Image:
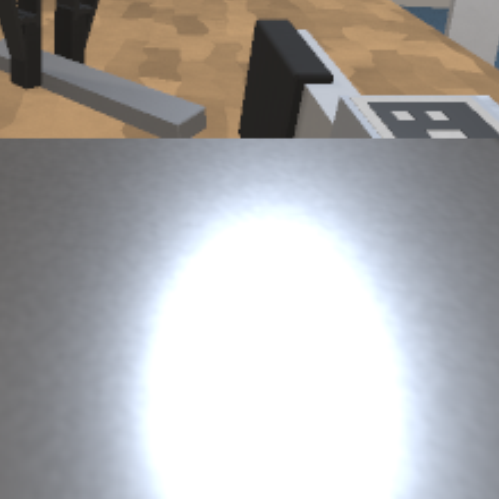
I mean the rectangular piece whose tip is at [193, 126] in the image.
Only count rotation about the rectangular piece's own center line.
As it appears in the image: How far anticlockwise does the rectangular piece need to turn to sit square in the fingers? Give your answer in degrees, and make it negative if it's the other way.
-13
